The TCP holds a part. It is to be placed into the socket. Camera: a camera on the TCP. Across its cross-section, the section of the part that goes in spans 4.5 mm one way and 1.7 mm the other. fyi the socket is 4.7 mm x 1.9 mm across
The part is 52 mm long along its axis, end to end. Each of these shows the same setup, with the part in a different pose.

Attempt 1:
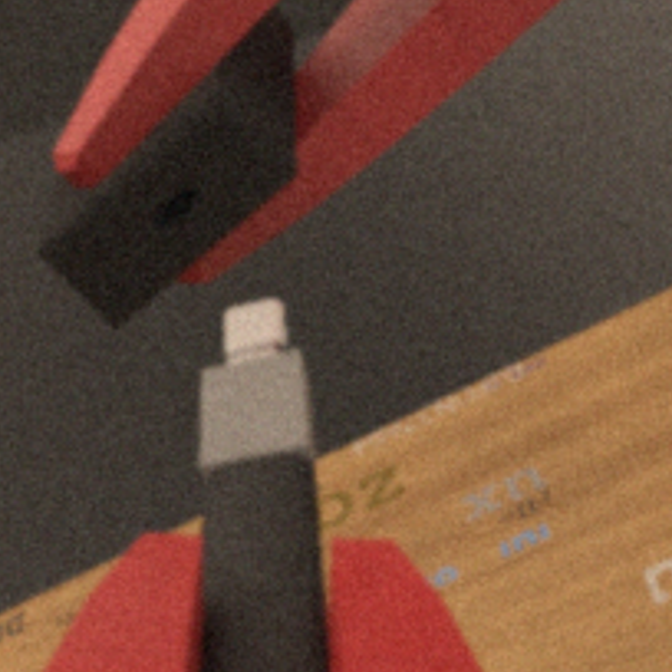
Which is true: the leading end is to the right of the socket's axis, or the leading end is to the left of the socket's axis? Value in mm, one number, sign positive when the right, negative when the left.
7
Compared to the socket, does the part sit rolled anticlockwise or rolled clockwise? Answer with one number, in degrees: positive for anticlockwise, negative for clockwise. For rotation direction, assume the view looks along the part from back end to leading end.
-29
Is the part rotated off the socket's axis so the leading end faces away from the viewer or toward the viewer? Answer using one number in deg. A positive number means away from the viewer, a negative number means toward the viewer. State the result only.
1
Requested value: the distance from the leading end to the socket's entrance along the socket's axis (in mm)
23

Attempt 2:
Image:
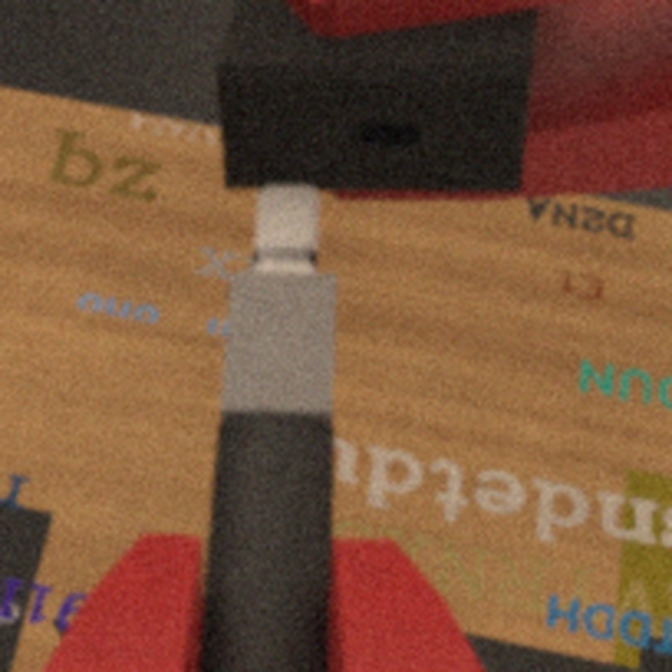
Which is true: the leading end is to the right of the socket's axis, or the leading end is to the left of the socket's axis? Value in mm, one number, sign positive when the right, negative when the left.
-6
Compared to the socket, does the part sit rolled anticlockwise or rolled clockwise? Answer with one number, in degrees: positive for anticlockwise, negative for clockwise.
-3
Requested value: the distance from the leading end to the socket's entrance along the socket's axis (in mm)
3

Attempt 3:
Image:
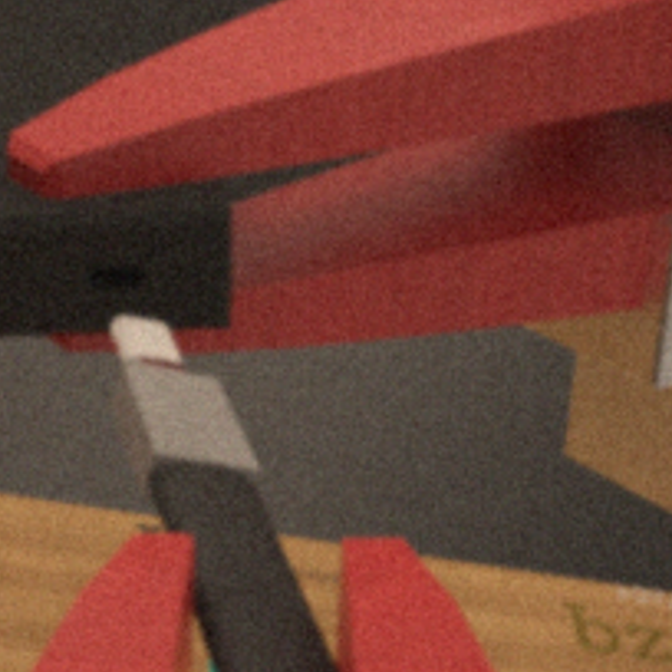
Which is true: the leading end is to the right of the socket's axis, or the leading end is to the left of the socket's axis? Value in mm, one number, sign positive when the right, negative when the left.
2
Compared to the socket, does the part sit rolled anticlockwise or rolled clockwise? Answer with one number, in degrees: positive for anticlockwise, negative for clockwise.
-15
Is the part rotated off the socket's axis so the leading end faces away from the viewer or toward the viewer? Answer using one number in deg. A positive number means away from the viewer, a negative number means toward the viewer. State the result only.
0
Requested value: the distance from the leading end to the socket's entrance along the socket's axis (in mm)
10

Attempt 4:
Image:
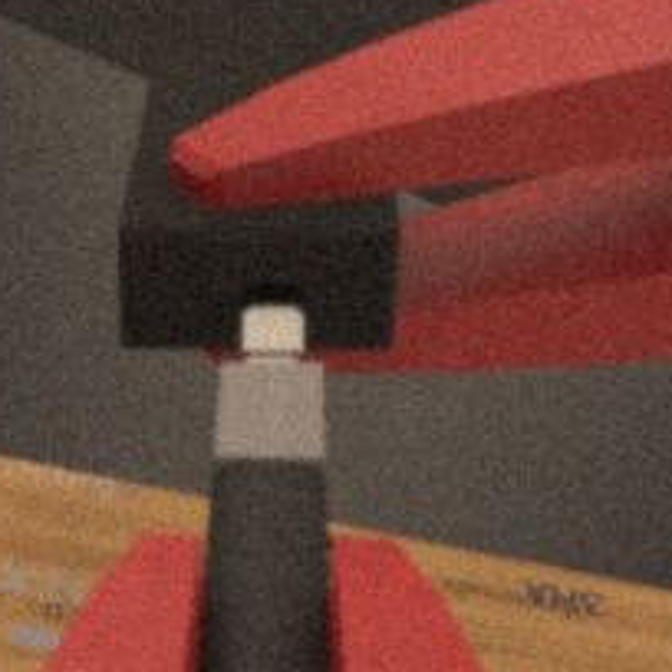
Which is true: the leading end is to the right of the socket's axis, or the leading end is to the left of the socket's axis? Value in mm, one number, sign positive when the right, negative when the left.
0
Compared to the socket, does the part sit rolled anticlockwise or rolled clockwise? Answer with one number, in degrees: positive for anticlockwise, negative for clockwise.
0
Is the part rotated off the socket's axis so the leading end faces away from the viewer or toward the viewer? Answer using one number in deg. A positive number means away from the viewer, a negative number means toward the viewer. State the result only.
0
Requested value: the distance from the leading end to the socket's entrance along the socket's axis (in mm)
4

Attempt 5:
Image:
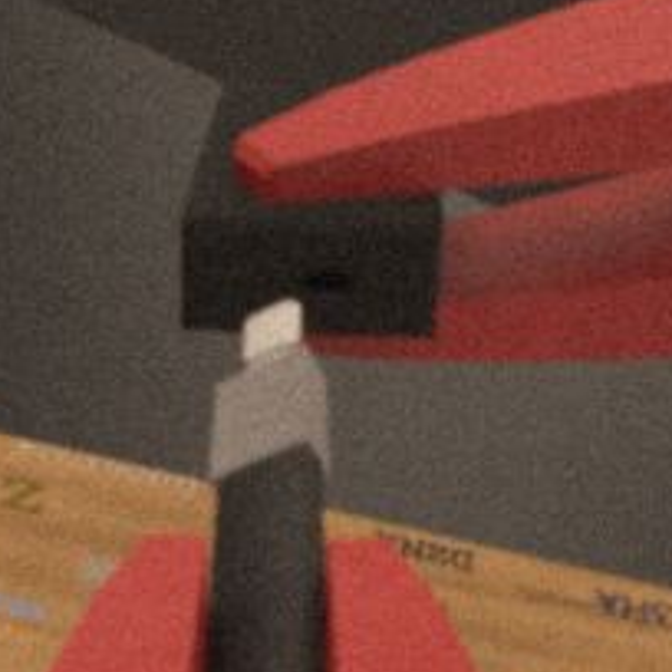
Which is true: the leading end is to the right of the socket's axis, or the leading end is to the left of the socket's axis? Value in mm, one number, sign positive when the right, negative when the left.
-4
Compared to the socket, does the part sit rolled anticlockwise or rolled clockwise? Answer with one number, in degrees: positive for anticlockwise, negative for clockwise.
27
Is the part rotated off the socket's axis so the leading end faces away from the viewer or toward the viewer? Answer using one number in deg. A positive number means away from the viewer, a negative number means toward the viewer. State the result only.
0
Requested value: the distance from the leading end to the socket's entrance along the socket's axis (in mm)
16

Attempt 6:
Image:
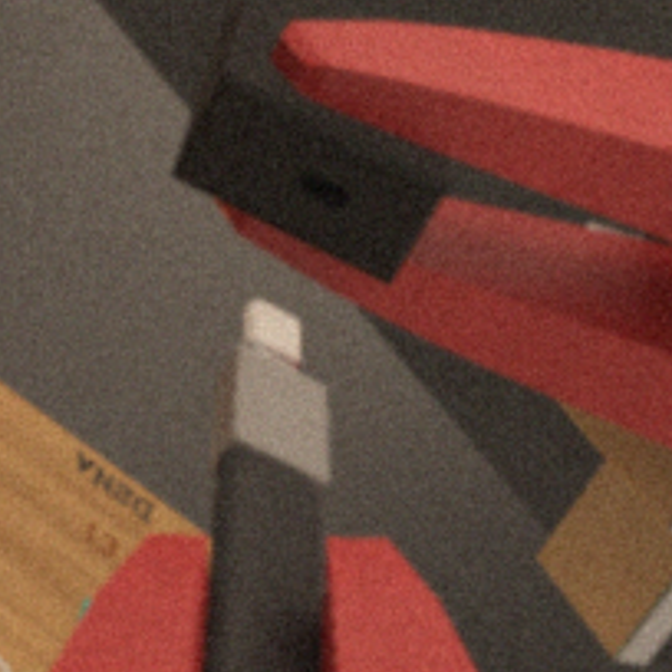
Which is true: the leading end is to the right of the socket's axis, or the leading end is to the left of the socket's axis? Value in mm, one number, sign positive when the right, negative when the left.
-3
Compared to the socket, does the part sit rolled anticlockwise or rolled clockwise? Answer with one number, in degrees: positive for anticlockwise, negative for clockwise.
-2
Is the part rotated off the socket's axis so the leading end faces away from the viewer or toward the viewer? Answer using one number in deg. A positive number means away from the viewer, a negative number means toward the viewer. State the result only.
-1
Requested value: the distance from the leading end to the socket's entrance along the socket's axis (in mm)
23

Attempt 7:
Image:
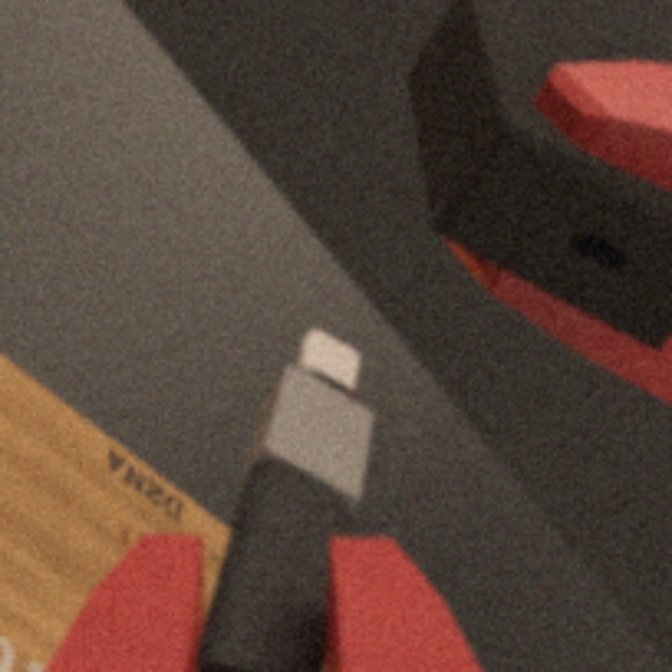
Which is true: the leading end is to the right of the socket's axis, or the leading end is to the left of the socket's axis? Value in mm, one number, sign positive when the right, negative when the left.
-21
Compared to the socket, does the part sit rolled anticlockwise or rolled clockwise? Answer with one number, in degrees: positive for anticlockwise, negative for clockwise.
1
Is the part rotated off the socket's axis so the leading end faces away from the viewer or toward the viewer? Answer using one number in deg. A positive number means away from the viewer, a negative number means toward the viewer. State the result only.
5
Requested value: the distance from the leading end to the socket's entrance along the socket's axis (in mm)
12

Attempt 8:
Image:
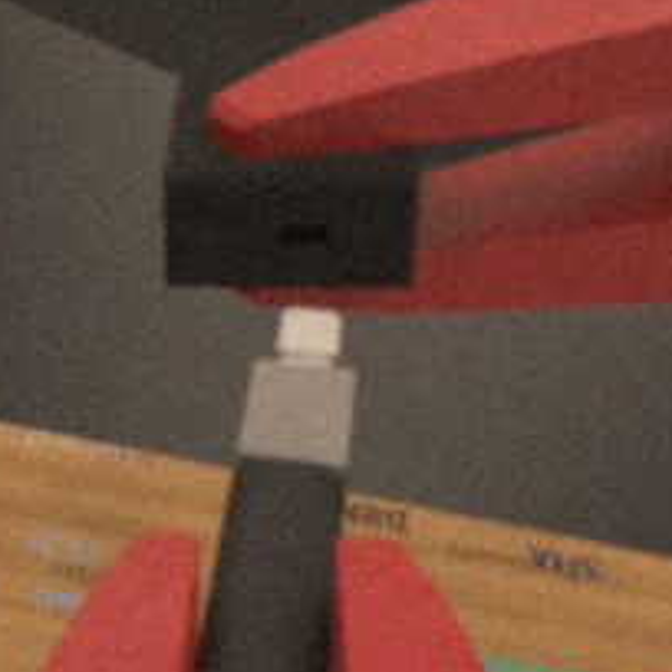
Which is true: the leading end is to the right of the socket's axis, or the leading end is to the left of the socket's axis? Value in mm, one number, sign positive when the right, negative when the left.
1
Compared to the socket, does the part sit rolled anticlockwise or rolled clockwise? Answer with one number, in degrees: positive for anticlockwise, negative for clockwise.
-5
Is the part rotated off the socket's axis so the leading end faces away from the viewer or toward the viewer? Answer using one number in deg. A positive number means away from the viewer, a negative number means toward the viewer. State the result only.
0
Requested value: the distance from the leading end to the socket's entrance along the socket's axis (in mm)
21
